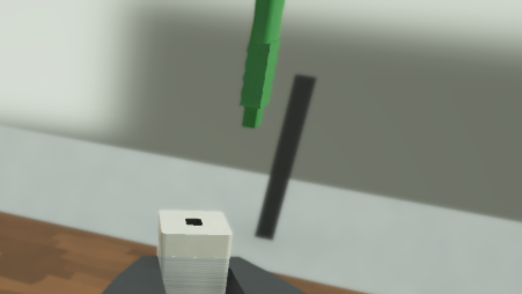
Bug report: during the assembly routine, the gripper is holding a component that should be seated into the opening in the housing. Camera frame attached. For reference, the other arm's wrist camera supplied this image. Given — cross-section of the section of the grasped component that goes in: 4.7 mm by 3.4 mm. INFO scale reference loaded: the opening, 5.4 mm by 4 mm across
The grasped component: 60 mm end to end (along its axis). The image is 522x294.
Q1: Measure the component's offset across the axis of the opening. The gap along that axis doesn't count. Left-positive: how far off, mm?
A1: -11 mm
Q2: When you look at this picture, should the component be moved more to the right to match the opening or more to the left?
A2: left
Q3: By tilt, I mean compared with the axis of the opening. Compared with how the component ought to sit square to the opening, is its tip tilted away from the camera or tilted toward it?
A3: Away from the camera
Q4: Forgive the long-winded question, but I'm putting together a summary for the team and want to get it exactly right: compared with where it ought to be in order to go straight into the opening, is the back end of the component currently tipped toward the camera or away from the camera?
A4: Toward
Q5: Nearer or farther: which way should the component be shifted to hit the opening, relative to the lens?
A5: Nearer
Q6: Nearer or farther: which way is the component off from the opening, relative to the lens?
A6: Farther
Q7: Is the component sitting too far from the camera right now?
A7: Yes
